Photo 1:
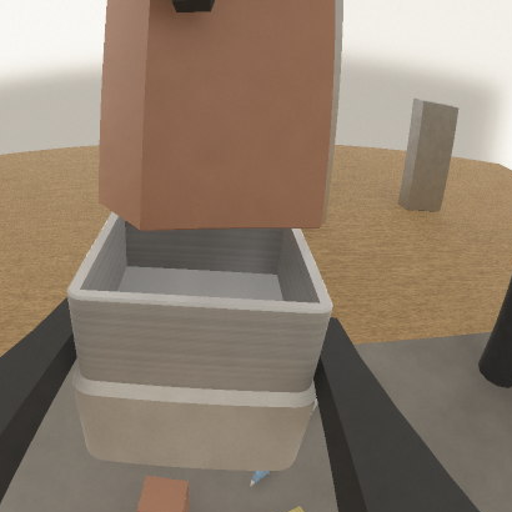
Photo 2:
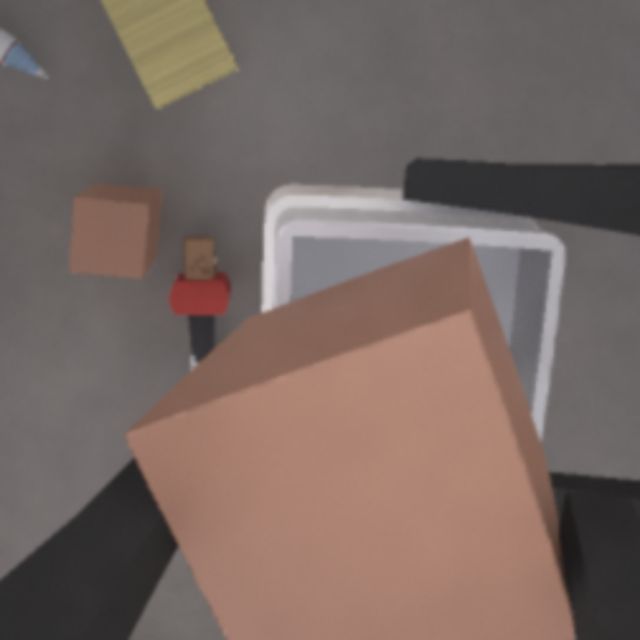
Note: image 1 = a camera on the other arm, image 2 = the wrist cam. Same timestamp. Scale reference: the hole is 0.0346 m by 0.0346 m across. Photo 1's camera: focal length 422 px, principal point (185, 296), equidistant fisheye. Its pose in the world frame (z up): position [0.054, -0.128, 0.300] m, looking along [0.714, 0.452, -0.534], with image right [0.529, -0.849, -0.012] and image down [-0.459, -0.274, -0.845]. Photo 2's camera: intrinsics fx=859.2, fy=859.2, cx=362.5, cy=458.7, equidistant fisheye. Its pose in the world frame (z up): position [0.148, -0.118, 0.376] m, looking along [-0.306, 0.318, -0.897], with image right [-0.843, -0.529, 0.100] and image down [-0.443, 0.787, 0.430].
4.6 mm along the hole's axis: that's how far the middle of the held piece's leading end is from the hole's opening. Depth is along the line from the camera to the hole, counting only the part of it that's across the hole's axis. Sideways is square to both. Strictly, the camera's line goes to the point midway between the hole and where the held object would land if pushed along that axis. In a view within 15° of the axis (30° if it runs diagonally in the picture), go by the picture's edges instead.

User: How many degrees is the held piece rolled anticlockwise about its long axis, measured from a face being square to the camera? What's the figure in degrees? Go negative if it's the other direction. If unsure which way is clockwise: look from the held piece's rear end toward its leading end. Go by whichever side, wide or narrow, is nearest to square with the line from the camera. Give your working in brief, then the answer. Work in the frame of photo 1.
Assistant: Across its leading end, its midline runs from (114, 214) to (271, 212)
Square to the camera, that would run from (114, 208) to (283, 218)
So it's rolled about 24° anticlockwise
=> 24

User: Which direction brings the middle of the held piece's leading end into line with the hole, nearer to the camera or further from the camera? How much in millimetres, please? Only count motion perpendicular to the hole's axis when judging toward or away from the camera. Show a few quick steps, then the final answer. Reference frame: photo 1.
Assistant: Photo 1: leading end at (199, 212), hole at (203, 243)
Photo 2: leading end at (398, 385), hole at (416, 368)
Let g be the gap along the axis, d the offset away from photo 1's camera, and s the offset to the right in photo 1
s ≈ -0.9 mm
In photo 1 it looks 5.5 mm out along the axis: 0.9 g + 0.43 d = 5.5
In photo 2 it looks -3.1 mm across the axis (right is positive): -0.85 d + 0.52 s = -3.1
Solving: g = 4.6 mm, d = 3.1 mm
=> nearer, 3.1 mm

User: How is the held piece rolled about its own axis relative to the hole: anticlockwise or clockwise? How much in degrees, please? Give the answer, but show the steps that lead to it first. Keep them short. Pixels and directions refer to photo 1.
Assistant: Across its leading end, its midline runs from (114, 214) to (271, 212)
Matched to the hole, that would run from (114, 208) to (283, 218)
So it's rolled about 25° anticlockwise
=> anticlockwise, 25 degrees

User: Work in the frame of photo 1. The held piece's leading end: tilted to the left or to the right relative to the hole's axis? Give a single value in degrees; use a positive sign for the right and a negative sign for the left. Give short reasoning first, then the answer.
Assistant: Leading end at (199, 212)
30 mm back along its center line: (208, 45)
If it were straight, that would be at (206, 39)
The difference has a component of 1.7 px to the right
At about 6.11 px/mm, that's 1.7 / 6.11 = 0.3 mm
Its rear end leans asin(0.3 / 30) = 1° that way, so its leading end points to the left
=> -1

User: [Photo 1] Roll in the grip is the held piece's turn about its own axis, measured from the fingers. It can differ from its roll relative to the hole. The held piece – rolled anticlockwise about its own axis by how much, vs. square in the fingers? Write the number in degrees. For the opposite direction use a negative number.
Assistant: 25

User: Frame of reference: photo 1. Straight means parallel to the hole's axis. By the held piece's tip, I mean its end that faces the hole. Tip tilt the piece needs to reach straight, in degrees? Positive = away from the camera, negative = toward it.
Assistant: +13°

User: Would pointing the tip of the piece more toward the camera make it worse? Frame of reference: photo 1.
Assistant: Yes
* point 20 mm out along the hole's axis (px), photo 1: (208, 130)
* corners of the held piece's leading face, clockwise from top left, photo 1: (98, 202), (234, 201), (321, 228), (139, 231)
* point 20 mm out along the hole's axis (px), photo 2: (444, 420)
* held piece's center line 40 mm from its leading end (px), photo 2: (362, 520)
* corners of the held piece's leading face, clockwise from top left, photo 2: (248, 317), (469, 236), (544, 453), (335, 517)
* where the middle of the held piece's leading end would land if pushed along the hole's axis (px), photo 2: (393, 374)
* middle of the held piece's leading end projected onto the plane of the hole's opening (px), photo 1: (198, 236)
